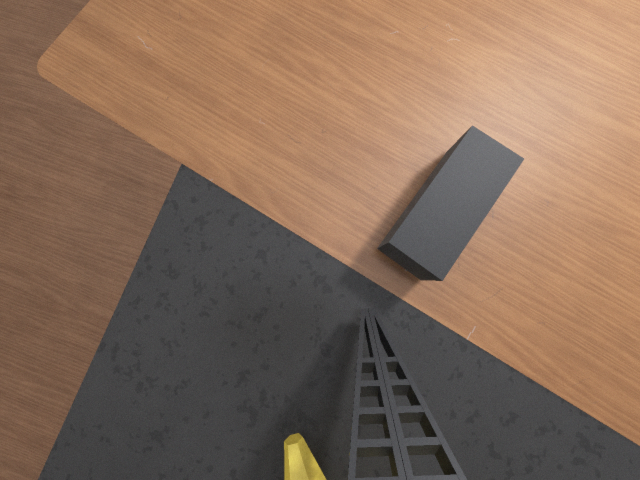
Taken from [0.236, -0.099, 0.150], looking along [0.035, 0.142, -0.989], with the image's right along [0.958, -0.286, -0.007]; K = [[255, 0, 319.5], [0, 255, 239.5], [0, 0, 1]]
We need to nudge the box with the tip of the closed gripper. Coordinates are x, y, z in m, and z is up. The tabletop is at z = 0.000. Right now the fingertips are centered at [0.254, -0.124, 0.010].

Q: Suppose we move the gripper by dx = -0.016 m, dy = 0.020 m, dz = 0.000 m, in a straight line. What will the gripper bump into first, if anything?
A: Nothing

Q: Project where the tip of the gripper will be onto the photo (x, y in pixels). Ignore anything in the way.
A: [328, 285]

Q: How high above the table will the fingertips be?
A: 0.010 m
